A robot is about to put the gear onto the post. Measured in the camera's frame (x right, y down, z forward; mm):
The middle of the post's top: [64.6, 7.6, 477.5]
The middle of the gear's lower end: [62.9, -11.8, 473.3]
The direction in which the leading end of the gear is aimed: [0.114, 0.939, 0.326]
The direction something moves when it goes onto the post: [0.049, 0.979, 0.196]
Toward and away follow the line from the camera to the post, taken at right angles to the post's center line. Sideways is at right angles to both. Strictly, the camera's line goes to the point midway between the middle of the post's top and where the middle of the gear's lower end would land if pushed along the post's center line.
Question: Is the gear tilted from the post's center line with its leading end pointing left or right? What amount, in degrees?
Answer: right, 3°

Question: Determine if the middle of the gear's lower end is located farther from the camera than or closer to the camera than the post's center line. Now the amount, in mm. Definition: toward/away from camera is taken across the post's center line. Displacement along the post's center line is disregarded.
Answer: 0 mm

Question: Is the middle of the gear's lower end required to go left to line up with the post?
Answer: no

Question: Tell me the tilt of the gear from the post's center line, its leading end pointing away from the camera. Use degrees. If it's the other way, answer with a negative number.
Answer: +8
